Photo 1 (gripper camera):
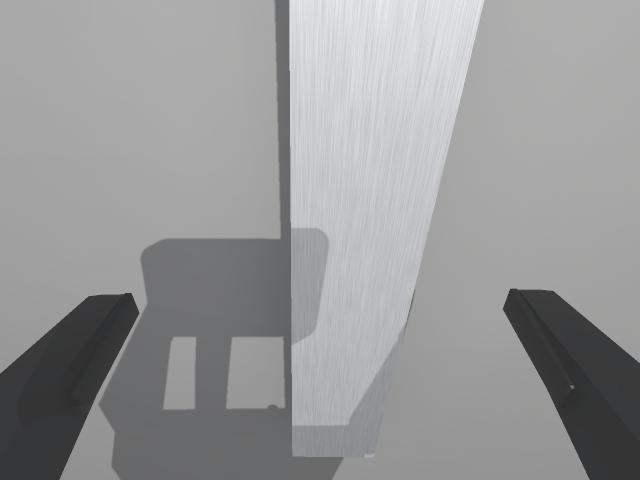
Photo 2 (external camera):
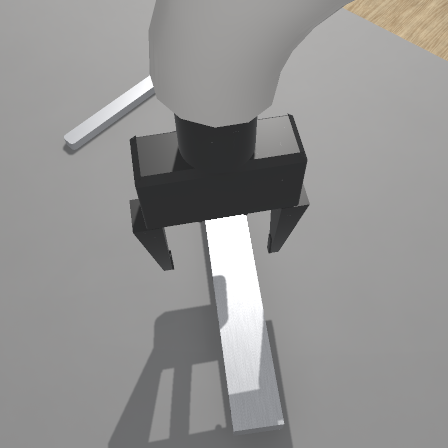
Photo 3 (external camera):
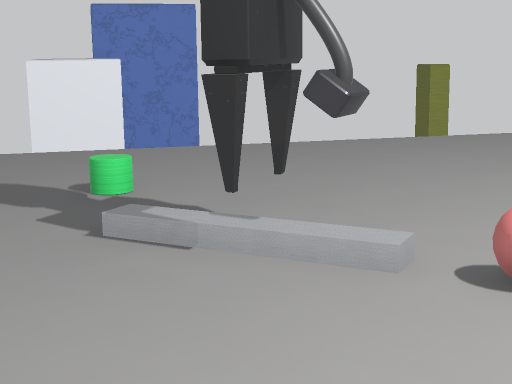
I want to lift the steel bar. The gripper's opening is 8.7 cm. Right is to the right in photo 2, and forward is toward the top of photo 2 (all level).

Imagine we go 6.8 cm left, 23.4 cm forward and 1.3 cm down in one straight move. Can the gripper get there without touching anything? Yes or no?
No
